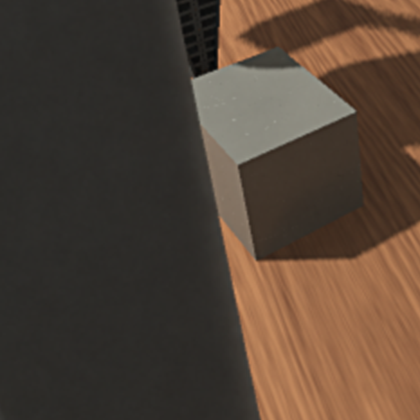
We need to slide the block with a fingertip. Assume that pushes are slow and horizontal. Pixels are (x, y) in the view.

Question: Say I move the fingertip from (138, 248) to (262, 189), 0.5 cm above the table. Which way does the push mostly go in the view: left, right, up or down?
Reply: right

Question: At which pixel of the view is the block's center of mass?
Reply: (267, 148)

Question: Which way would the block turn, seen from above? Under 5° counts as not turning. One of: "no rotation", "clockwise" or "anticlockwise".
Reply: no rotation
